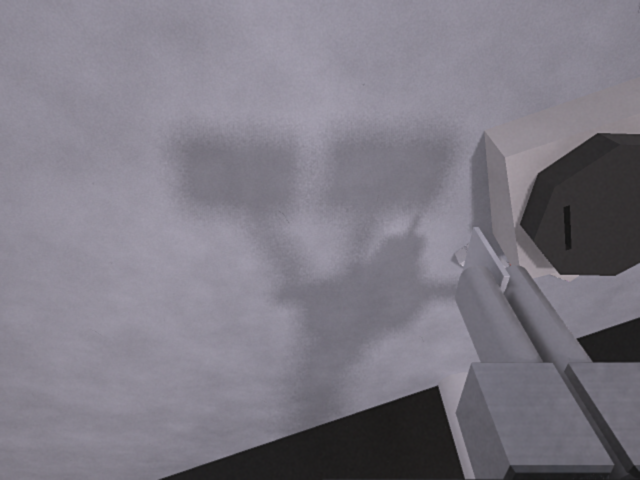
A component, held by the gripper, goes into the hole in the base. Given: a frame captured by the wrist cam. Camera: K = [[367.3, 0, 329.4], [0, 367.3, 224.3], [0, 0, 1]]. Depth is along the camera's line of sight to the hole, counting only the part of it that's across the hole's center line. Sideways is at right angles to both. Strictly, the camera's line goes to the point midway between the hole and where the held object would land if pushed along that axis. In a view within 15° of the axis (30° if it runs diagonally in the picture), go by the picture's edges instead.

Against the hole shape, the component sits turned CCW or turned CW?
CW
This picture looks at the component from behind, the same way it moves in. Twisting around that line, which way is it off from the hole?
Clockwise.
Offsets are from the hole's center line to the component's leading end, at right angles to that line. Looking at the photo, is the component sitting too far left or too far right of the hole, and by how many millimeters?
Too far left, 37.0 mm
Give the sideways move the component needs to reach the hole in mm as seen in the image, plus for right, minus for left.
+37.0 mm
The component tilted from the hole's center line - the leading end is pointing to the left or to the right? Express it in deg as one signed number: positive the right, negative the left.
0
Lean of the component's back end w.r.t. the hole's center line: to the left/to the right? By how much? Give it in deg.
0 deg
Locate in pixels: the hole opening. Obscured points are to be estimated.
(567, 228)
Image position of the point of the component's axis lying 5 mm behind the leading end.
(473, 257)
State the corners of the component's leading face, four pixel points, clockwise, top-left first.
(473, 226), (478, 226), (466, 271), (462, 271)
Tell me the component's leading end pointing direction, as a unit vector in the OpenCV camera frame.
[0.00, -0.53, 0.85]
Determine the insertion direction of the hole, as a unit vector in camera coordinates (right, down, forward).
[0.00, -0.53, 0.85]
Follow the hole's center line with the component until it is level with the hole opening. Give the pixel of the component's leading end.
(464, 240)
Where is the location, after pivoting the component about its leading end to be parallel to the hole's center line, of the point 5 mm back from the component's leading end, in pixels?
(473, 257)
